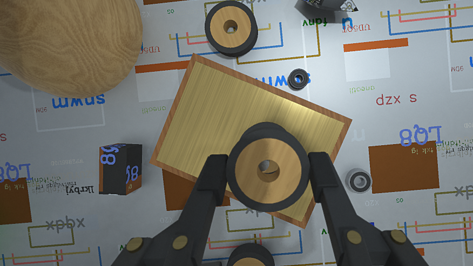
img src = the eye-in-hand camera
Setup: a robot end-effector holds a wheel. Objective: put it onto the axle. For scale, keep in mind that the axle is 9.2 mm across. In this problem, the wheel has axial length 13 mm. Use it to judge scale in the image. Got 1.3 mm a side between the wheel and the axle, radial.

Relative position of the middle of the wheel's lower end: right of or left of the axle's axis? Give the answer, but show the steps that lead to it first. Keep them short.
Leading end at [268, 163], axle at [261, 163]
Gap along the axis ≈ 1.1 mm
Pushed straight on, it lands at [268, 163]
Its miss has a component of 7.5 px right
Scale that way ≈ 1.72 px/mm
Offset = 7.5 / 1.72 = 4.4 mm
Final answer: right
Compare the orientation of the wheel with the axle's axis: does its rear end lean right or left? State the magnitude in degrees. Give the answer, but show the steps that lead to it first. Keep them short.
Leading end at [268, 163]
10 mm back along its center line: [268, 169]
If it were straight, that would be at [267, 168]
The difference has a component of 0.8 px right
At about 1.9 px/mm, that's 0.8 / 1.9 = 0.4 mm
Its rear end leans asin(0.4 / 10) = 2° that way, so its leading end points left
Final answer: 2° right
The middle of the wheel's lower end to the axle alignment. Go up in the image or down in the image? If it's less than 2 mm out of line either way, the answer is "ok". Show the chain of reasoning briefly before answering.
Leading end at [268, 163], axle at [261, 163]
Gap along the axis ≈ 1.1 mm
Pushed straight on, it lands at [268, 163]
Its miss has a component of 0.3 px up in the image
Scale that way ≈ 1.71 px/mm
Offset = 0.3 / 1.71 = 0.2 mm
Final answer: ok
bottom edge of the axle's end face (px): [261, 171]
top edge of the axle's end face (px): [261, 155]
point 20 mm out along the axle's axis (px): [257, 174]
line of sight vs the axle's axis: 15°
